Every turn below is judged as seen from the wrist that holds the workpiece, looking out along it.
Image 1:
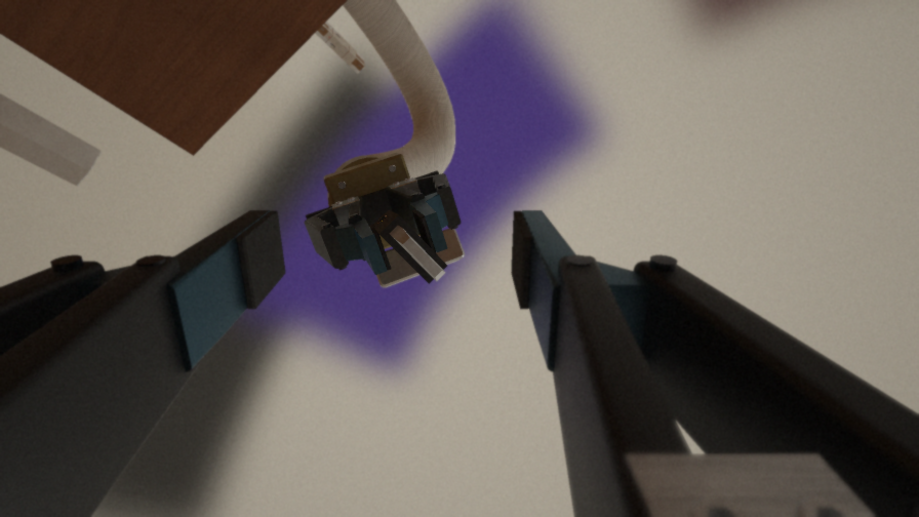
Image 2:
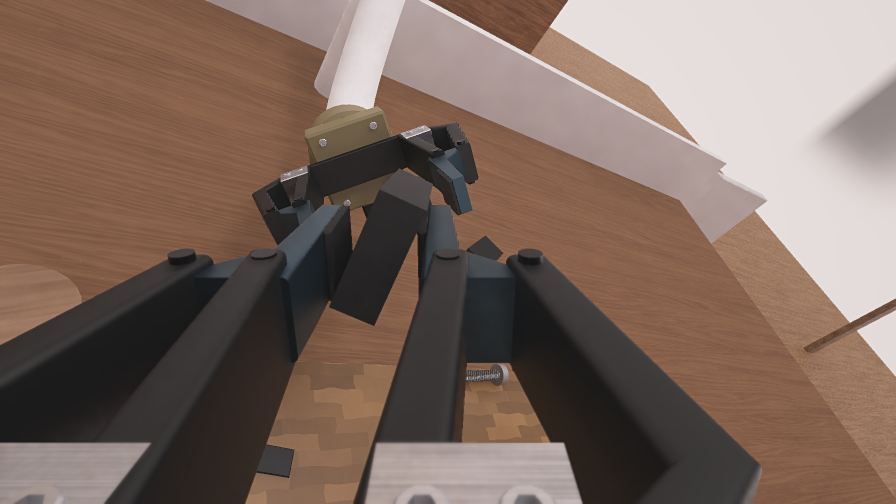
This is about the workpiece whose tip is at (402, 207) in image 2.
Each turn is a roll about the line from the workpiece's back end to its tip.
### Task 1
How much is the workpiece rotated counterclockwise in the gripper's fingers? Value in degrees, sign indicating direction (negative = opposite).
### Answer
-25
